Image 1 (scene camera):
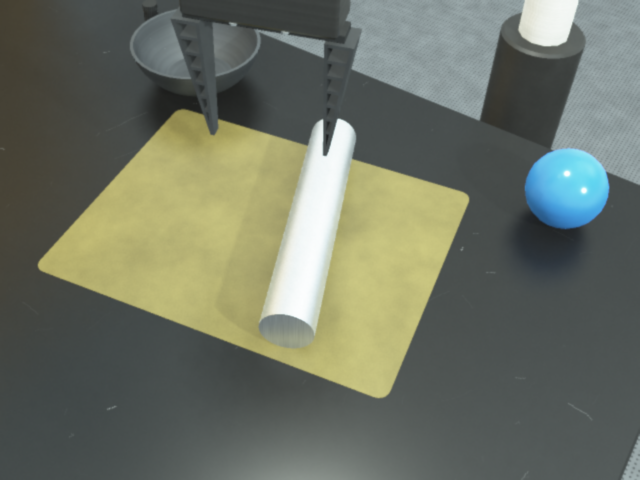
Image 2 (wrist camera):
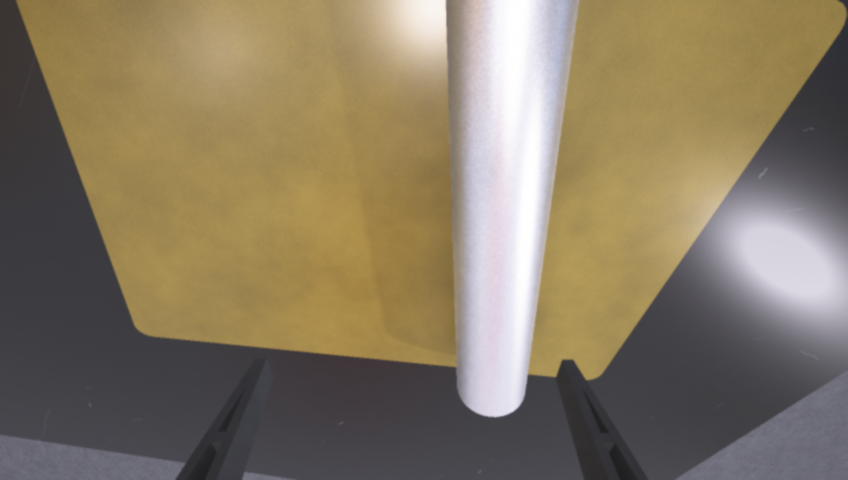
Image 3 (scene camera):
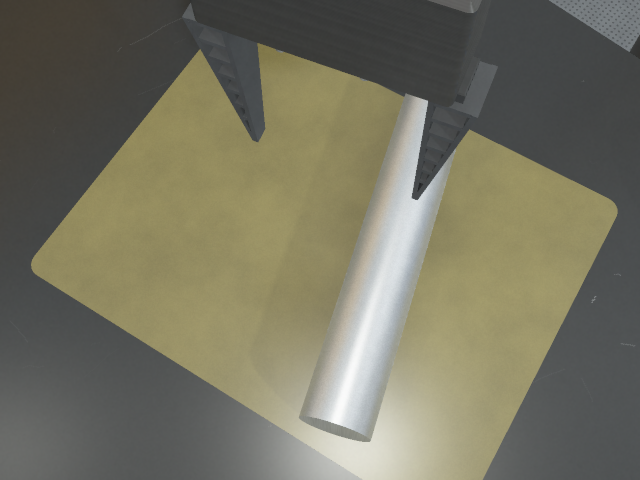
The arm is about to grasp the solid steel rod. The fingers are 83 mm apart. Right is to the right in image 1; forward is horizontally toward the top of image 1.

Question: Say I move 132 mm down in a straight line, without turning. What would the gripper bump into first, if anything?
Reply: The solid steel rod
